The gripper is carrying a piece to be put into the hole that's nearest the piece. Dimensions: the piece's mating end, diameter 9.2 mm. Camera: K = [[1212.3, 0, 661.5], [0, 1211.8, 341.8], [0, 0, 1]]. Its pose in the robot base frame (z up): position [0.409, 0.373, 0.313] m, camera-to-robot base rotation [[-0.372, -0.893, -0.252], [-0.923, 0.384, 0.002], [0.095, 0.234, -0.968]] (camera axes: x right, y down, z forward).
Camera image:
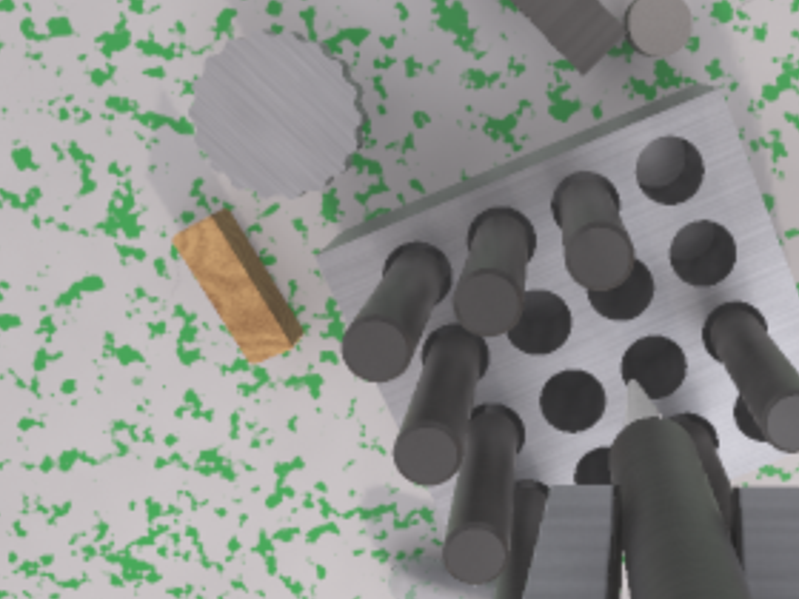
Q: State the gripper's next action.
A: Move the piece 3 mm to the right. Then slide it straight in.
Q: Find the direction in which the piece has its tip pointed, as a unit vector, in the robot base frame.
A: [0.00, 0.00, -1.00]
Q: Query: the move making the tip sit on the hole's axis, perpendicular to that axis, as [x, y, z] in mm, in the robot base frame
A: [0.0, -3.2, 0.0]
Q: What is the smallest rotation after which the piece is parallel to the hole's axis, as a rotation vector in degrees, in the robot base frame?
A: [0, 0, 0]
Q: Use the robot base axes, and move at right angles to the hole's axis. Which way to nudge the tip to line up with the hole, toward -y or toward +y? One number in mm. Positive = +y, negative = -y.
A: -3
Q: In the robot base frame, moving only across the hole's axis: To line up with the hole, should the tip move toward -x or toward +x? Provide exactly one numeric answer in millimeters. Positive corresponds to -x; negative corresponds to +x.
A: 0
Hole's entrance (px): (620, 288)
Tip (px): (632, 384)
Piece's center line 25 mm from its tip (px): (644, 427)
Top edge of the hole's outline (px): (620, 254)
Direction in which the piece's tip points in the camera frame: [-0.09, -0.23, 0.97]
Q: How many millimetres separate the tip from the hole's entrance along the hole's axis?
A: Can't tell exactly when looking along the axis: about 77 to 108 mm. A side view would help.
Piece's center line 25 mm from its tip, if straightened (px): (644, 427)
